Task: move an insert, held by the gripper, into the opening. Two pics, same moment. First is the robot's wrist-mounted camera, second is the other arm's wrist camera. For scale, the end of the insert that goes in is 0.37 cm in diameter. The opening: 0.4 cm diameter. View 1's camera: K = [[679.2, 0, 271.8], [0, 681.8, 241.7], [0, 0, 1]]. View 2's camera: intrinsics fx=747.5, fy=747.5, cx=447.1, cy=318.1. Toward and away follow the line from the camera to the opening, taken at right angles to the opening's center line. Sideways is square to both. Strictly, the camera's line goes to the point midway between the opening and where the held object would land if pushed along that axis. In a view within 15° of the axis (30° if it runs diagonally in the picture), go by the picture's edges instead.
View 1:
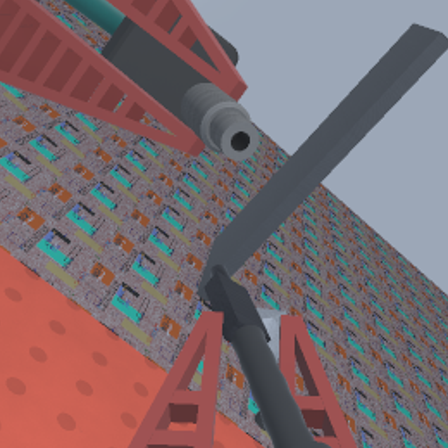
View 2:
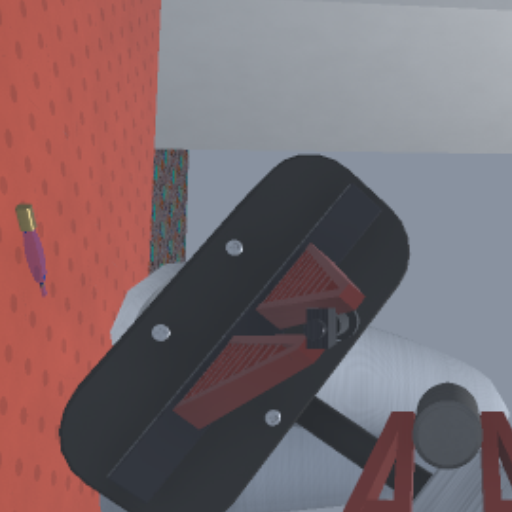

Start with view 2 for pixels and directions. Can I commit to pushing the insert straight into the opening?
No. Swing the insert's rear end 3.6° right and 4.5° up in the image, pivoting on its tip. Move the insert 24.6 mm right and 13.6 mm down in the image. Then slide it straight in.
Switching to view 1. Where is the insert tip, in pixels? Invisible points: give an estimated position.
(218, 271)
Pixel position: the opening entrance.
(240, 141)
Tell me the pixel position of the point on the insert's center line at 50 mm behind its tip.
(292, 441)
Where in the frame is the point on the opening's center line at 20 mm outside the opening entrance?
(280, 180)
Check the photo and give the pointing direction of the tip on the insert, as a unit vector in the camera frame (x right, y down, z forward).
[-0.28, -0.46, 0.84]
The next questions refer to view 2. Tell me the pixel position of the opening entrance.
(447, 403)
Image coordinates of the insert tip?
(313, 330)
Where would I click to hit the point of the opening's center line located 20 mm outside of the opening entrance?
(447, 383)
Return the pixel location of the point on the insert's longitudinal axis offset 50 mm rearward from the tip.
(336, 322)
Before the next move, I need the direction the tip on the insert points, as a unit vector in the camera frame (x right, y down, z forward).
[0.06, 0.02, -1.00]
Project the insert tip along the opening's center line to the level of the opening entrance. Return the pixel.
(312, 330)
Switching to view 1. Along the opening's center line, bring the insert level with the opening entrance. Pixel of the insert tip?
(217, 271)
